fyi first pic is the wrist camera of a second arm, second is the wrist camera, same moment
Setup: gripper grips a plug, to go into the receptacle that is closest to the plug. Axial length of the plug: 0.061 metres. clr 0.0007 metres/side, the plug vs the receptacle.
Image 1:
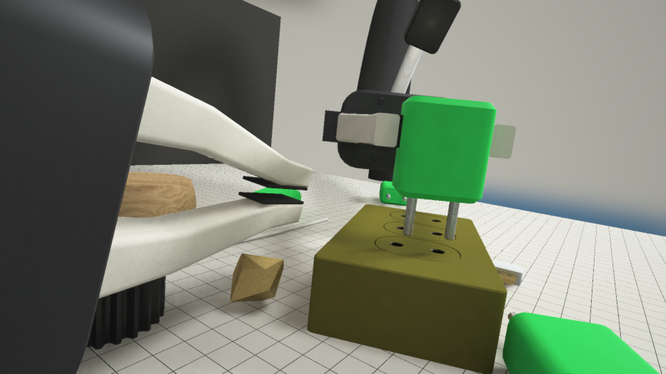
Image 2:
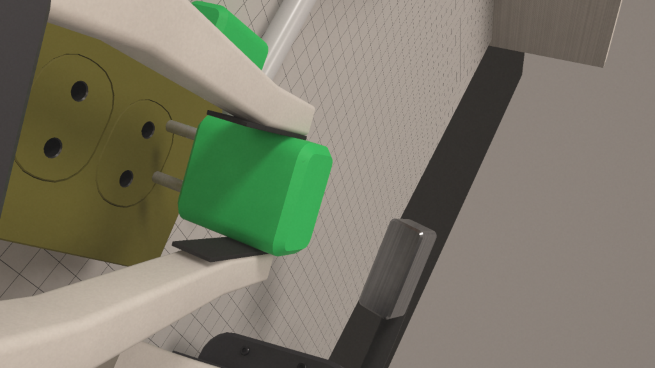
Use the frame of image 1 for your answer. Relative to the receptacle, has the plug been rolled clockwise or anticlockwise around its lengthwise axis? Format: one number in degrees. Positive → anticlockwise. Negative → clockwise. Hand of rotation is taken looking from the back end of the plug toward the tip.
14
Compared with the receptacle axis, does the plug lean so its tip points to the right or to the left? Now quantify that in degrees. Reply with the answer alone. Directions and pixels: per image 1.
0°
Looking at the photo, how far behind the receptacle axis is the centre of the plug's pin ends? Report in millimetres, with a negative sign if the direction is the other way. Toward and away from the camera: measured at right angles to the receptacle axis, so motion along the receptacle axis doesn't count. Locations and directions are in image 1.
-3.1
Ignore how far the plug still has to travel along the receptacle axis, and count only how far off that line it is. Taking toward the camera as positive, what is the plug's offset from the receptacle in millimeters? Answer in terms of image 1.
3.1 mm
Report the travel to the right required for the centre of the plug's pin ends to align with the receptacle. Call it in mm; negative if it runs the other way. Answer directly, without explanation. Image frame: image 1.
-4.3
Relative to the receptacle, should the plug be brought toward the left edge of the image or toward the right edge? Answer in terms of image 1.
It should be brought toward the left edge.
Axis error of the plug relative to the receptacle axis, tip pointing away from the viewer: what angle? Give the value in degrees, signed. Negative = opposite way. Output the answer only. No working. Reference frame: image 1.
1
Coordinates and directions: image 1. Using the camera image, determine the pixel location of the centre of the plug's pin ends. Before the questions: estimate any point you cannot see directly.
[428, 237]
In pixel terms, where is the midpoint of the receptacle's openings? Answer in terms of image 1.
[416, 247]
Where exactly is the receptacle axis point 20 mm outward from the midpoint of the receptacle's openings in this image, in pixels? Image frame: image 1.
[422, 206]
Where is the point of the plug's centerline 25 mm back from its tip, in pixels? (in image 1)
[436, 183]
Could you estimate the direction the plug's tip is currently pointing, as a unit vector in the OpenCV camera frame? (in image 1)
[-0.10, 0.98, 0.17]
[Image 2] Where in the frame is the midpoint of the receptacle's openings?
[137, 154]
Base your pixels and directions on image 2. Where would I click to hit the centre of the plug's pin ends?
[162, 151]
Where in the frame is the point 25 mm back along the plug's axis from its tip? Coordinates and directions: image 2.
[218, 170]
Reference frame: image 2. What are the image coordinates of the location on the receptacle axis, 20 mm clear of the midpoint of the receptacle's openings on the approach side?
[180, 169]
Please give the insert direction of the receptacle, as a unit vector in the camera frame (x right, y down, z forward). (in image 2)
[-0.87, -0.29, 0.40]
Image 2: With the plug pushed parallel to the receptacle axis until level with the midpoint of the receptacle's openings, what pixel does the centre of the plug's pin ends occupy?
[147, 146]
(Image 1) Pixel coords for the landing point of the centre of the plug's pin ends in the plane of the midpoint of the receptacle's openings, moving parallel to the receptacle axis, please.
[426, 251]
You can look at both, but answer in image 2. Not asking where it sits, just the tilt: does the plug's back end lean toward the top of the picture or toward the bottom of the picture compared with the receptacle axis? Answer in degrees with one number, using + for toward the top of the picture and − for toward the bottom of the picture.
0
